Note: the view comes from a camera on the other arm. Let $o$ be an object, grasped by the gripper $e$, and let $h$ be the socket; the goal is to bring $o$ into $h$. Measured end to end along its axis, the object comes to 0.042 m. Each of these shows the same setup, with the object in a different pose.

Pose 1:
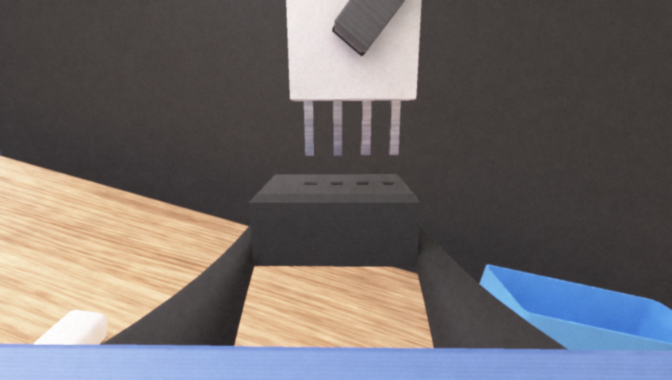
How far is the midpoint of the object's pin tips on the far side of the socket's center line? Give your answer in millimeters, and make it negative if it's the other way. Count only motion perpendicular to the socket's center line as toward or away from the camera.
-4.6

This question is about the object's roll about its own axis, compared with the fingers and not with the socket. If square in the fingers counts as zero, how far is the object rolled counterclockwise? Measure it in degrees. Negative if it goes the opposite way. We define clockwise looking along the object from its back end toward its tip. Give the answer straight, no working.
0

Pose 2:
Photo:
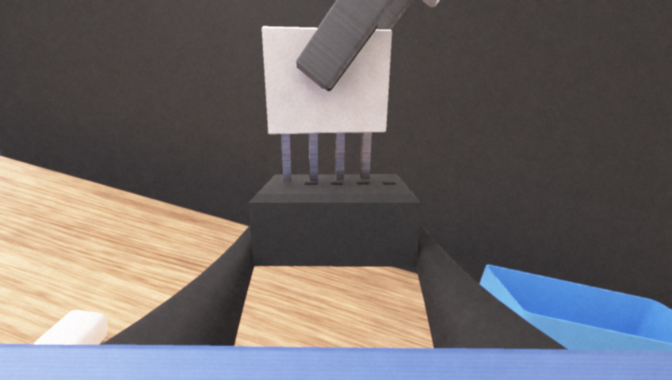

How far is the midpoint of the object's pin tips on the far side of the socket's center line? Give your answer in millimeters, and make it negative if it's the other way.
0.1

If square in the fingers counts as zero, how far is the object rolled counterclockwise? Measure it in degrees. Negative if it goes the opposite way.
18

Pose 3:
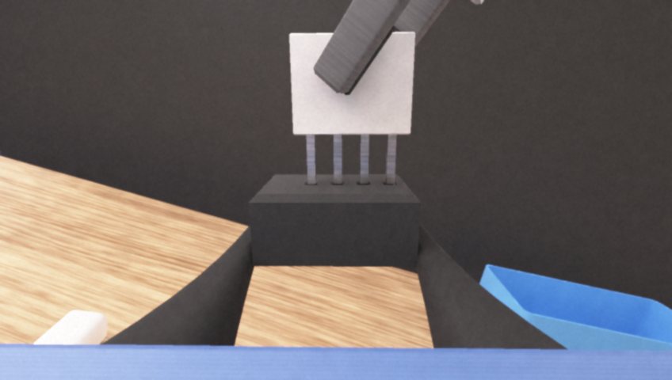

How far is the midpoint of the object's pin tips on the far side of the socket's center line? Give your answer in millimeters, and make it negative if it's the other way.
-0.2

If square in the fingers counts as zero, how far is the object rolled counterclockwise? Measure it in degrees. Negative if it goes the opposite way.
26

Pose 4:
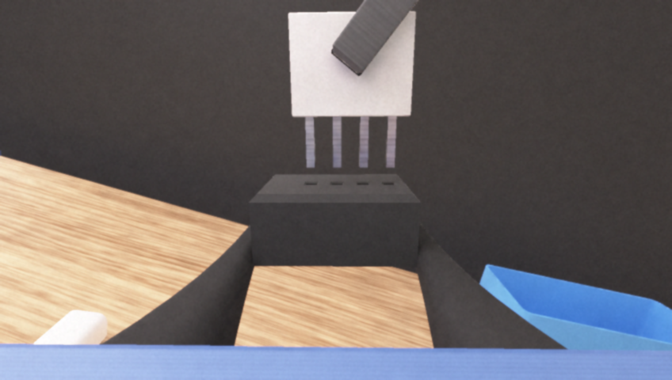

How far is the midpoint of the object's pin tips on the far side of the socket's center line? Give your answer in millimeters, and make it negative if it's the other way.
0.0

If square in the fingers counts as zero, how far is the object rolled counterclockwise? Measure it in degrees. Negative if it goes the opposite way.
0

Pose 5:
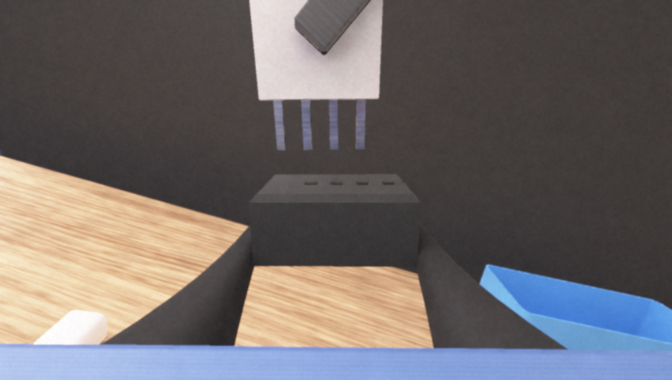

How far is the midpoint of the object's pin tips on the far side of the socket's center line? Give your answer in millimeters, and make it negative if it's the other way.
1.8

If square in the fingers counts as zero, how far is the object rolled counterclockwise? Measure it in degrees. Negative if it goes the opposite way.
1

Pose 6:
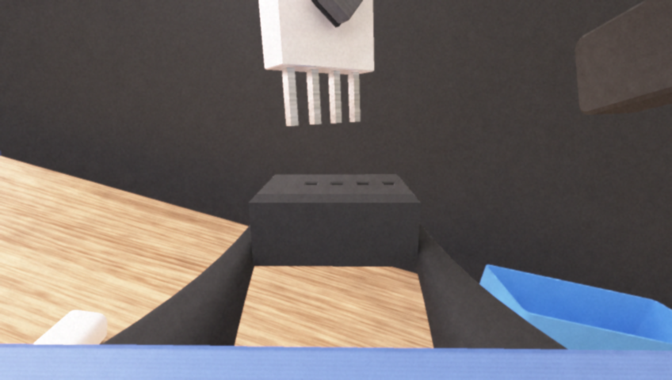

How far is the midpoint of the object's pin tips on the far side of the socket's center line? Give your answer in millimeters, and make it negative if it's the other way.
1.8

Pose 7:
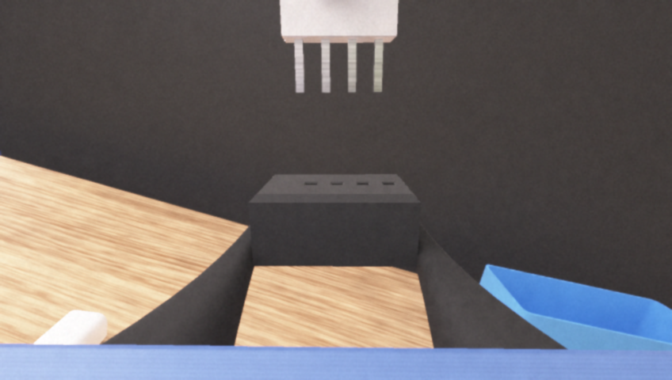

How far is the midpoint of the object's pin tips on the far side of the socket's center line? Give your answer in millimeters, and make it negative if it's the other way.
7.7

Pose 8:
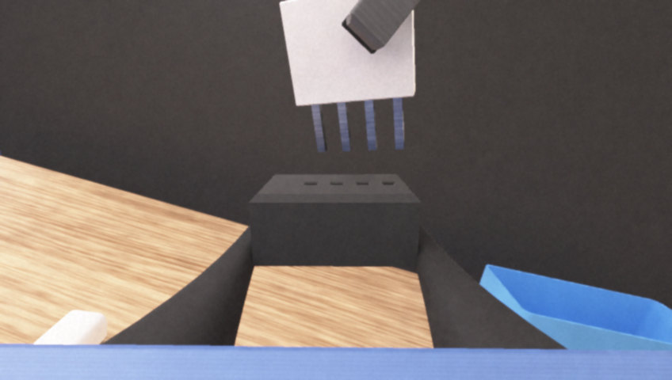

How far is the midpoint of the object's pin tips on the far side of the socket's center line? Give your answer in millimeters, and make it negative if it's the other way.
1.7

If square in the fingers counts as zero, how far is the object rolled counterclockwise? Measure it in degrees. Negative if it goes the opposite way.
-28
